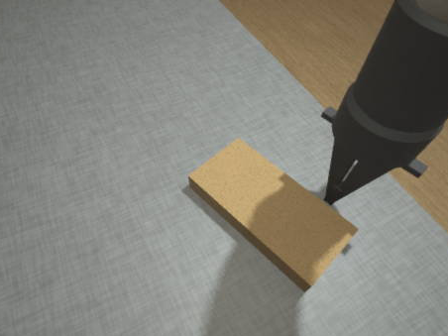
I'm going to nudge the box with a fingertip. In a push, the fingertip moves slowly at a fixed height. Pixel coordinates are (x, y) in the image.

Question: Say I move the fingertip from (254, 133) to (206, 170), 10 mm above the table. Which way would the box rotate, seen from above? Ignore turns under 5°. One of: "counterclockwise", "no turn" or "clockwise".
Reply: counterclockwise
